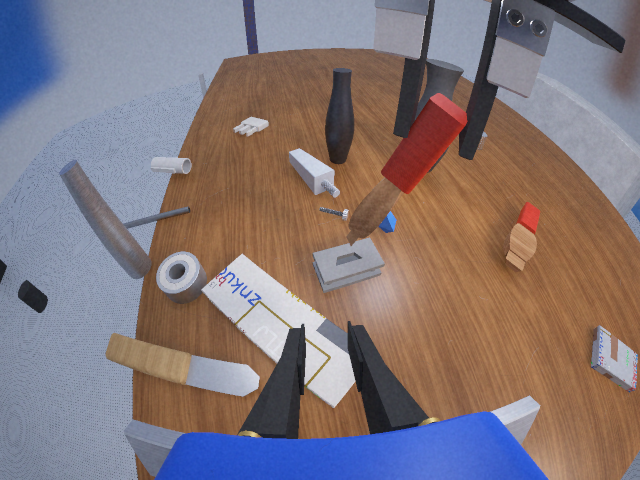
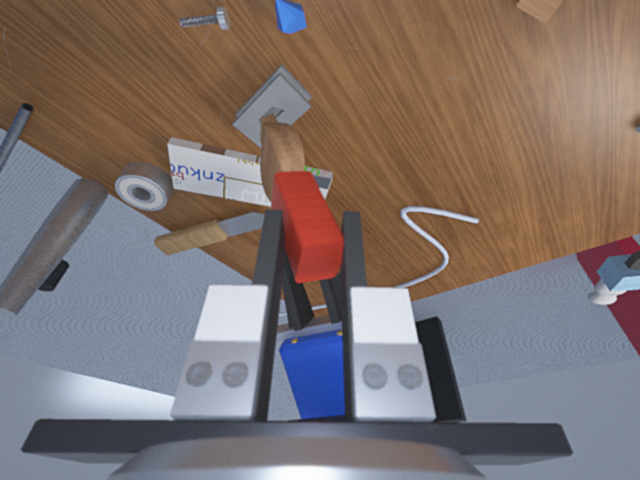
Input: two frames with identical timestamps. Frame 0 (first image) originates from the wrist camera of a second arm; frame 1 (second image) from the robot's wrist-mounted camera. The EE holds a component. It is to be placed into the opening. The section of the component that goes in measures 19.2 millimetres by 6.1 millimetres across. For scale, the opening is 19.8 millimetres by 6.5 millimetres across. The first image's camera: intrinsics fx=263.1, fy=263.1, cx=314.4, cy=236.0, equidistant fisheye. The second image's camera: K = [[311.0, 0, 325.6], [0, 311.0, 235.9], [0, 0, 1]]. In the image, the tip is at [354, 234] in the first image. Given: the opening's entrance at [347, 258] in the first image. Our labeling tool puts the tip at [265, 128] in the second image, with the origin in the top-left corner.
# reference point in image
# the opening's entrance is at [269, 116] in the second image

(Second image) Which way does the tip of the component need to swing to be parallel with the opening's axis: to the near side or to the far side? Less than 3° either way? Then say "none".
near side
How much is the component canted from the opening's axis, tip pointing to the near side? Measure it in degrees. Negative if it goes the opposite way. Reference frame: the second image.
-8
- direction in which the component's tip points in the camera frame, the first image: [-0.30, 0.51, 0.81]
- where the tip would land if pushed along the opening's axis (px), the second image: [270, 110]
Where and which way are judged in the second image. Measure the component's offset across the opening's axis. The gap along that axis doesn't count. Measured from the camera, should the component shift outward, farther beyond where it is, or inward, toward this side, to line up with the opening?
Outward
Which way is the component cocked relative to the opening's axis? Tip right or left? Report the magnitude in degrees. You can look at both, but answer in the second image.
17° left
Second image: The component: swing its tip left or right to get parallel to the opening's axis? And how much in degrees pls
17° right
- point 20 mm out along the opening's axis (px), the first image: [350, 239]
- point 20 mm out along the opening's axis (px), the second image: [265, 135]
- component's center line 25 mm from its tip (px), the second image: [275, 153]
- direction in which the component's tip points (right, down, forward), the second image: [-0.32, -0.71, 0.63]
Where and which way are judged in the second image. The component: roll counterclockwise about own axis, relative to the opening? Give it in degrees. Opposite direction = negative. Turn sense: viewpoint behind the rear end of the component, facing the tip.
35
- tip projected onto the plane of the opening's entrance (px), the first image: [351, 254]
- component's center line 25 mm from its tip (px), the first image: [373, 211]
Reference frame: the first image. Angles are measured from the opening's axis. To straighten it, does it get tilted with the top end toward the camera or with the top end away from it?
Top away
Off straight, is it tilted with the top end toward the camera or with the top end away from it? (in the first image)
Top toward
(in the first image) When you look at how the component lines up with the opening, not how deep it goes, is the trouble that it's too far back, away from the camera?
Yes
